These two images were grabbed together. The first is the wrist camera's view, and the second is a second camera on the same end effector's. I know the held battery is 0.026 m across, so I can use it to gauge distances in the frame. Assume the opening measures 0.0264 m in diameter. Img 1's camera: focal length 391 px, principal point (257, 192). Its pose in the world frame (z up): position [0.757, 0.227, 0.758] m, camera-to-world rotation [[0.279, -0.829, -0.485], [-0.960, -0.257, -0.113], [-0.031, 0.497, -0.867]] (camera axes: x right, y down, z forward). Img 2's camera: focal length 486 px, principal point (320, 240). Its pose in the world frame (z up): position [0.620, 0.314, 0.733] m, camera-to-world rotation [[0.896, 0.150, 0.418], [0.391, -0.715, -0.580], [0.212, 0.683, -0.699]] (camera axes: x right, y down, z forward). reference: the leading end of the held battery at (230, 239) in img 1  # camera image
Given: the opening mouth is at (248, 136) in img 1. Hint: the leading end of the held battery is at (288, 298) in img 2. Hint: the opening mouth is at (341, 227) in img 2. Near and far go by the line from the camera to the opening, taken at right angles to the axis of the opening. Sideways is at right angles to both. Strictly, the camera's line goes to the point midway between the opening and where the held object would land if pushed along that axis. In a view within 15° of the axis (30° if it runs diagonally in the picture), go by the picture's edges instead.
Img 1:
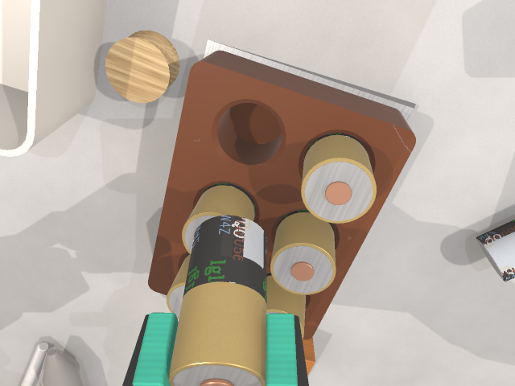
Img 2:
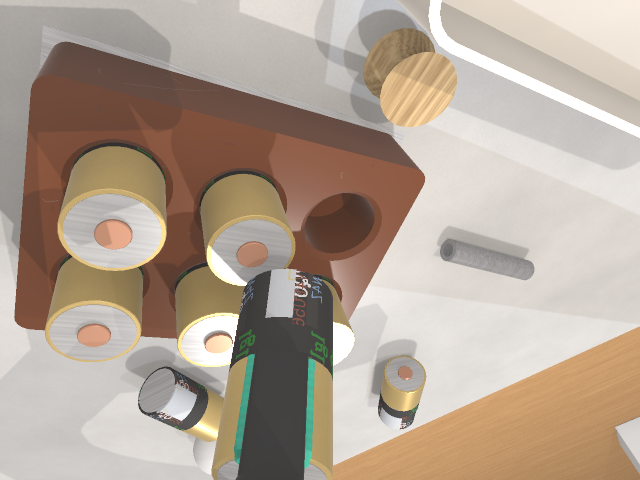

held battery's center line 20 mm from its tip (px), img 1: (226, 287)
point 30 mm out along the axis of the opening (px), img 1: (233, 166)
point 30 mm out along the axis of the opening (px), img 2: (369, 283)
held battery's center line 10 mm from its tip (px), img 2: (285, 326)
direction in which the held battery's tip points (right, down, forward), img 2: [0.02, -0.68, 0.73]
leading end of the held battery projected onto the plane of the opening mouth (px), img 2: (267, 230)
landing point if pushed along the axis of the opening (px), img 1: (246, 195)
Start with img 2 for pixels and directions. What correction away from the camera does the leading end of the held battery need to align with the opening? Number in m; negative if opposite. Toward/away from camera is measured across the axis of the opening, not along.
0.0111
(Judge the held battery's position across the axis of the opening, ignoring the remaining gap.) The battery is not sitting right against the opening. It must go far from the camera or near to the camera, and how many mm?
Far from the camera, by 11.1 mm.
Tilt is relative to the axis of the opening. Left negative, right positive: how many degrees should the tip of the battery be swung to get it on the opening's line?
-16.9°
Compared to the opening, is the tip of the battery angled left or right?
Right.
